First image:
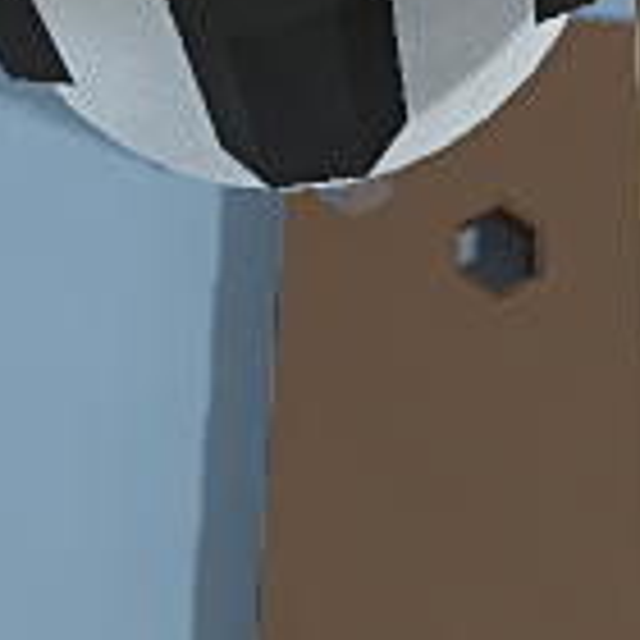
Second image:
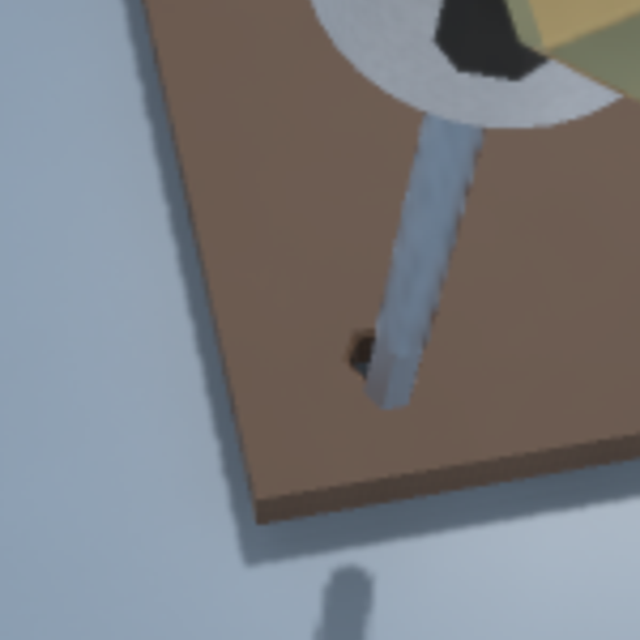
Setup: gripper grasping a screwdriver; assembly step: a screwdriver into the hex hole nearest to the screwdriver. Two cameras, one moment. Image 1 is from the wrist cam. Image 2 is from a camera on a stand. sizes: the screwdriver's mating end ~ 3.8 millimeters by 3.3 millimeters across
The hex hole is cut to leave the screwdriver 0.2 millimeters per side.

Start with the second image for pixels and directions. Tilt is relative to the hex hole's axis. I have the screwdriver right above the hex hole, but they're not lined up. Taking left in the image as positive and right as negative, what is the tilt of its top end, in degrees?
-3°
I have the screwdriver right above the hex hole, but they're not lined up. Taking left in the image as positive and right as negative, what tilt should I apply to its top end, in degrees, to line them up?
3°
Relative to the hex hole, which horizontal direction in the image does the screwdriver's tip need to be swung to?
Right
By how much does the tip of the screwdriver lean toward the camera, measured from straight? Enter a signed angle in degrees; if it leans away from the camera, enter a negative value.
-6°
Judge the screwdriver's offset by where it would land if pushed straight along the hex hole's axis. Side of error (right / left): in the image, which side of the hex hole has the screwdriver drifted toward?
Right
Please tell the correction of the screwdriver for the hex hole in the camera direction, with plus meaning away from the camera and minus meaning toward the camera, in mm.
+7.8 mm
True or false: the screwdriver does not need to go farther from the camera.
False
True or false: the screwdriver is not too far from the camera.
True
